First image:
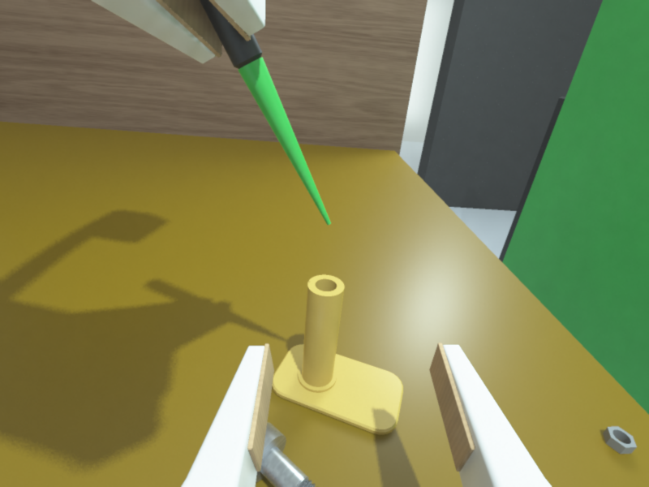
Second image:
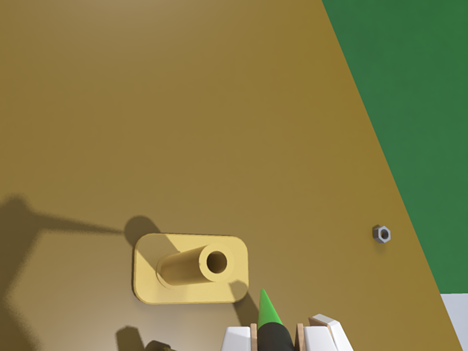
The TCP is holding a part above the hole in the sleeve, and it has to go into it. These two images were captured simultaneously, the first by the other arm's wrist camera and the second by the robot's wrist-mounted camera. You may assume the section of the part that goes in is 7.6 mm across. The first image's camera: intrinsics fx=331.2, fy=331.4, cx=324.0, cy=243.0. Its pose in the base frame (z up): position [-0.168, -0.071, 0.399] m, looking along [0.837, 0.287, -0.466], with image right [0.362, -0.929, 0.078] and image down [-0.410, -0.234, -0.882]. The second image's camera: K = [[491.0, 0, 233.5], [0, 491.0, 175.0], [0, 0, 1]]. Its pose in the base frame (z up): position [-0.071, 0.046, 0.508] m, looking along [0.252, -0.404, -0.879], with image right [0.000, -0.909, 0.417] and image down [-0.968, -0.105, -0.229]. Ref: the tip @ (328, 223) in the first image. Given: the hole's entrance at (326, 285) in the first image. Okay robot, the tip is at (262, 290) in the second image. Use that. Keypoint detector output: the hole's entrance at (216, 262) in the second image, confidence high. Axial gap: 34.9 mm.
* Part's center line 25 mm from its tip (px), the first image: (297, 159)
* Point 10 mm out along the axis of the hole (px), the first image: (327, 265)
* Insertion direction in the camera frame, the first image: [-0.08, 0.88, 0.47]
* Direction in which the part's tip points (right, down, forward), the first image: [0.40, 0.78, 0.48]
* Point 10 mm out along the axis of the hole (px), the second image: (226, 260)
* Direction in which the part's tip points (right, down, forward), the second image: [0.01, 0.02, 1.00]
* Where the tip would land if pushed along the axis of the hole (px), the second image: (223, 292)
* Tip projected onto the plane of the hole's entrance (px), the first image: (321, 302)

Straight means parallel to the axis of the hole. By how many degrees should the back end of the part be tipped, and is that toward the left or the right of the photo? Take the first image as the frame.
28°, toward the right.

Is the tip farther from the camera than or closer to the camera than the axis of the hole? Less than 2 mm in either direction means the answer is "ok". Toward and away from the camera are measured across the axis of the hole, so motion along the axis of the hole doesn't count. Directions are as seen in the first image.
Closer

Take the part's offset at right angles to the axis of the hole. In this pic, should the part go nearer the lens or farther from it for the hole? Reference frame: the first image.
Farther

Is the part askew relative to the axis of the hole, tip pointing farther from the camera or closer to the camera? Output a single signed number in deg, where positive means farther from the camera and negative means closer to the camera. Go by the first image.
6

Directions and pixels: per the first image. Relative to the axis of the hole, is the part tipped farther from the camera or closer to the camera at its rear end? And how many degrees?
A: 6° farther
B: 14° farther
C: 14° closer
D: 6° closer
D

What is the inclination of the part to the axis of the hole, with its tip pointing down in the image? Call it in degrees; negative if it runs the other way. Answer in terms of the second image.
-10

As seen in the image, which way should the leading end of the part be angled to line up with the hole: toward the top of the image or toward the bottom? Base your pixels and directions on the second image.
bottom
